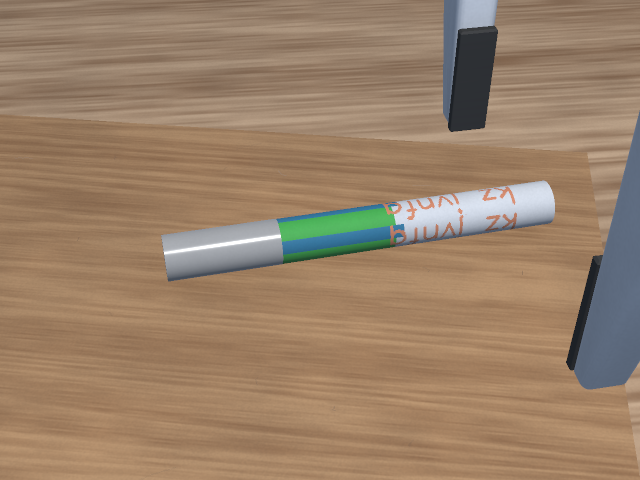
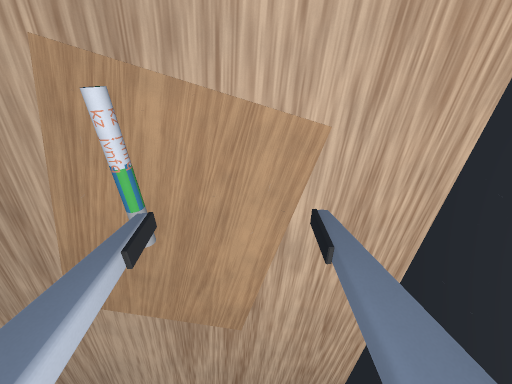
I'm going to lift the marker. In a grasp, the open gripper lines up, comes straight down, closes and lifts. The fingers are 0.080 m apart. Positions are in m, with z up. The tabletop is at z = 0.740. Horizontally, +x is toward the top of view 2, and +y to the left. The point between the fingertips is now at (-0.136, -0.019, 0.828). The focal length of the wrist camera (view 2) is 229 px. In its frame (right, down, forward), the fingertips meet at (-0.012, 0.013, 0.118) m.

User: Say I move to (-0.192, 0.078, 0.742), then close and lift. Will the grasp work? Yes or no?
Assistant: Yes
